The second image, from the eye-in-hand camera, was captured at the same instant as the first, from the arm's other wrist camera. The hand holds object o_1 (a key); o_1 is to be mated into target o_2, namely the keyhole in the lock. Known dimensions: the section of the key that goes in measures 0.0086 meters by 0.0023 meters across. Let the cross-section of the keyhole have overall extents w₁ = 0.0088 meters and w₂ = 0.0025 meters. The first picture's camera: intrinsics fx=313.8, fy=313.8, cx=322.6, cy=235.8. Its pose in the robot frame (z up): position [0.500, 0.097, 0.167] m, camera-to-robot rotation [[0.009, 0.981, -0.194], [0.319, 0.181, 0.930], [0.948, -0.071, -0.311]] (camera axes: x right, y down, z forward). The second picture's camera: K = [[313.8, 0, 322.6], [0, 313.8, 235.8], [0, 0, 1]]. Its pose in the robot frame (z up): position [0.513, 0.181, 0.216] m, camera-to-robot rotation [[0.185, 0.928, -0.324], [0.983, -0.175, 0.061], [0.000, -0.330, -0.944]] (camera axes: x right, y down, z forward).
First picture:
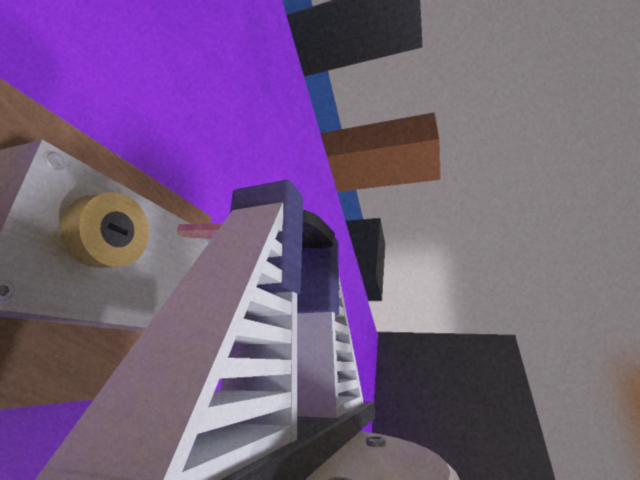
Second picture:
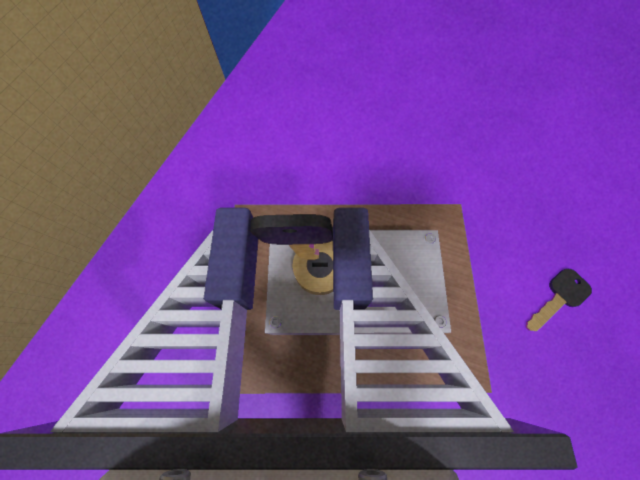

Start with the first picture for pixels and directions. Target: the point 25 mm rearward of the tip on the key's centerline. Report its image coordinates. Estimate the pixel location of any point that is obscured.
(238, 231)
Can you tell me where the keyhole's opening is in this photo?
(118, 229)
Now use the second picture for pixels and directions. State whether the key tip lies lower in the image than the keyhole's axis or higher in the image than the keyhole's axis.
Lower
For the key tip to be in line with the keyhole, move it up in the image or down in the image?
Up
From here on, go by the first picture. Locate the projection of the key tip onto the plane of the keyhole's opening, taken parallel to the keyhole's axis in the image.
(106, 239)
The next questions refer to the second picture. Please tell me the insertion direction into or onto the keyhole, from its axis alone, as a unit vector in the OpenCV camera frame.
[0.00, 0.33, 0.94]
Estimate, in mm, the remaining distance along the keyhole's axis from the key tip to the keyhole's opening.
35 mm
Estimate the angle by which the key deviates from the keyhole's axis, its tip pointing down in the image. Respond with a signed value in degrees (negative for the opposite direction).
-6
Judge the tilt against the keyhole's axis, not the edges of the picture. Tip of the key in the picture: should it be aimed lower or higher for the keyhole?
lower
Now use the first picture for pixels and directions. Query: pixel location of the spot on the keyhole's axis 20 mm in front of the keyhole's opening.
(157, 225)
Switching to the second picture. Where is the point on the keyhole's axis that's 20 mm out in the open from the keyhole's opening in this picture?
(319, 254)
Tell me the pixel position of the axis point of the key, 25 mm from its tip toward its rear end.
(303, 244)
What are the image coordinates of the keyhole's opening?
(319, 264)
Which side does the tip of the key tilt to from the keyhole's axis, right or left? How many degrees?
5° right
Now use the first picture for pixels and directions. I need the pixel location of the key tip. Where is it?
(181, 232)
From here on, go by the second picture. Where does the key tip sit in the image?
(311, 256)
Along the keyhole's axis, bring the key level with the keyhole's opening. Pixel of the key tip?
(313, 274)
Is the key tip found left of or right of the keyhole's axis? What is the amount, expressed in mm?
3 mm left
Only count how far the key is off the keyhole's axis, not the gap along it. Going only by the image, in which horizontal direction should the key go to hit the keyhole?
Rightward
